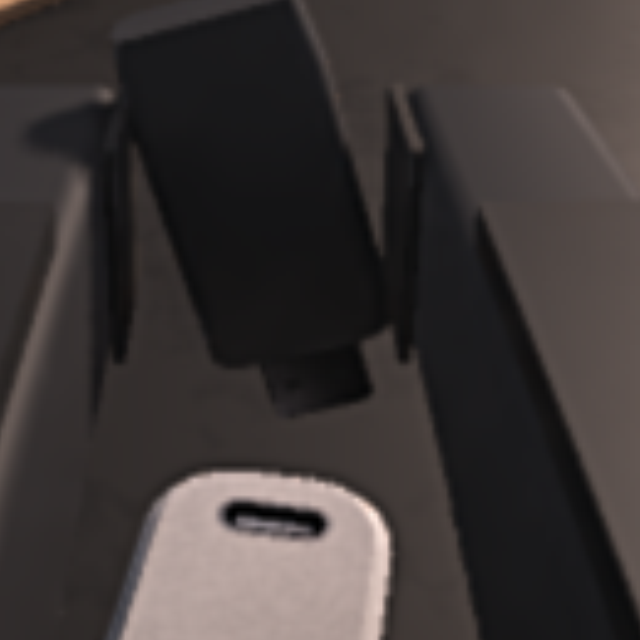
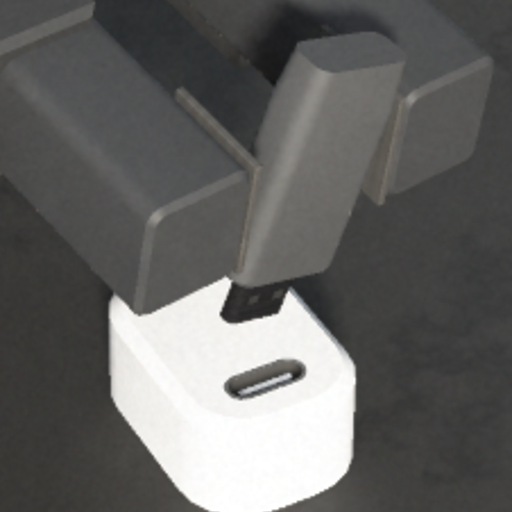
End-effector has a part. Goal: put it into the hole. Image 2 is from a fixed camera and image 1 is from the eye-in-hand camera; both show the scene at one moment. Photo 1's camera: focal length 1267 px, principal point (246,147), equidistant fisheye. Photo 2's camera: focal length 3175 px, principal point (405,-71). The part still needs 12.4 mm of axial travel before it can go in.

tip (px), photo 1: (325,403)
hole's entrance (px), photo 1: (274,519)
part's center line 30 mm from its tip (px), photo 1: (220,69)
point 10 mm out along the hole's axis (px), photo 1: (278,437)
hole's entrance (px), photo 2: (265,379)
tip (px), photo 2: (249,314)
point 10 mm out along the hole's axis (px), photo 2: (266,310)
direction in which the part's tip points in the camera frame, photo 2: [-0.33, 0.84, 0.42]
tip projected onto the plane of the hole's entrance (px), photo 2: (247,399)
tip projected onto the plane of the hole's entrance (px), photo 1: (317,507)
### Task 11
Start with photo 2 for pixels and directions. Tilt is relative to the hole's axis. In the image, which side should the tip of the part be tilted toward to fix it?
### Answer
Right
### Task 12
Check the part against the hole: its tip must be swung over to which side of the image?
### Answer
Right
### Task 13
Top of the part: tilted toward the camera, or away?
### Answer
Away
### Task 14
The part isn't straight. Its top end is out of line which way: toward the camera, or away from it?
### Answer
away
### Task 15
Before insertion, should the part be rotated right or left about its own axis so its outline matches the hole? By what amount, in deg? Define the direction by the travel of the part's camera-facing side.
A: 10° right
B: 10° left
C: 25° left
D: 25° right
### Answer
B
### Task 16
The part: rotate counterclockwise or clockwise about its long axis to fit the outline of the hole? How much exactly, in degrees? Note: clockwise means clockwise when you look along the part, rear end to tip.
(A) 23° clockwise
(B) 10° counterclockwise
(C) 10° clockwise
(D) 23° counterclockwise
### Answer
C
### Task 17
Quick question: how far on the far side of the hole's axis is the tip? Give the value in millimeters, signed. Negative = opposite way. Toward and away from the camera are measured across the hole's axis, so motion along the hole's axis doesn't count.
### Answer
-3.5
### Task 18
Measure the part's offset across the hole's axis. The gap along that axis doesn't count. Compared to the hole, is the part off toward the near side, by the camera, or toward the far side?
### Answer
Toward the near side, 3.5 mm.
